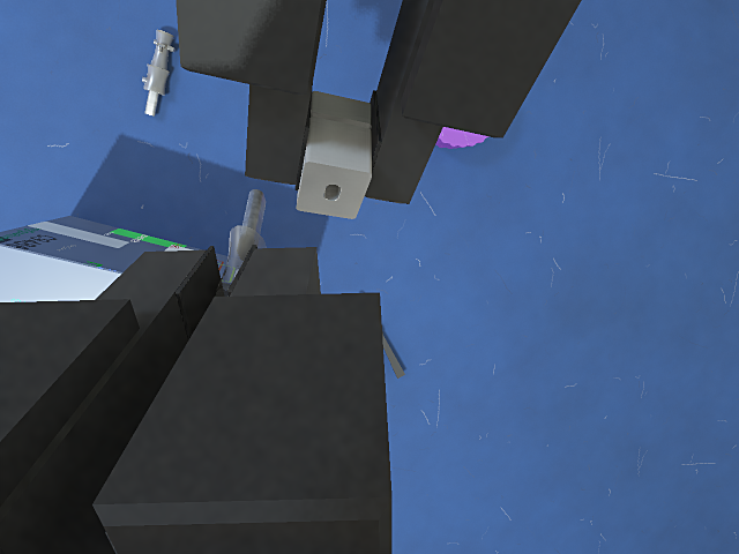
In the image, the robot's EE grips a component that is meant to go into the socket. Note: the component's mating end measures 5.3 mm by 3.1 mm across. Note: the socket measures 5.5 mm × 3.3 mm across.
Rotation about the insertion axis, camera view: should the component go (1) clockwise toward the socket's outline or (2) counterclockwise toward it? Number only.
1

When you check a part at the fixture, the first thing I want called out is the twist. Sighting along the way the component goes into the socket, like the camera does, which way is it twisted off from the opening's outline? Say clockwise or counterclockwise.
counterclockwise

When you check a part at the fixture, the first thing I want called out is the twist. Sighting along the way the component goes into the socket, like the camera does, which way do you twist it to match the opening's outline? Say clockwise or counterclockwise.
clockwise

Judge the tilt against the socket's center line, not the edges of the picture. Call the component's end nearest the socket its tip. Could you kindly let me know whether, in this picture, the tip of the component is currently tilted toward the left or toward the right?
The tip is tilted toward the right.

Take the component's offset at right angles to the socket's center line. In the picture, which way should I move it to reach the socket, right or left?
right

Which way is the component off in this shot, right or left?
It's off to the left.
